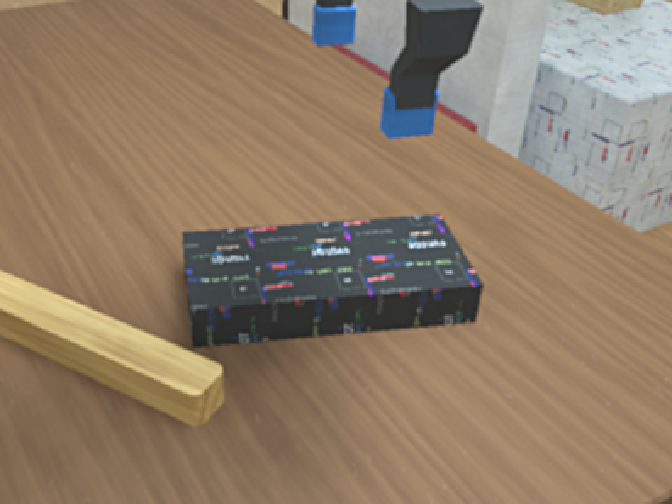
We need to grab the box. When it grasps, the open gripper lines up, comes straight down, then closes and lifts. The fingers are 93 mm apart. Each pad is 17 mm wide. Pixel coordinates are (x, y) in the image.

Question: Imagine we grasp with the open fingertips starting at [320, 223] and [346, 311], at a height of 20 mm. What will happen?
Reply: It's held firmly, and lifts cleanly.
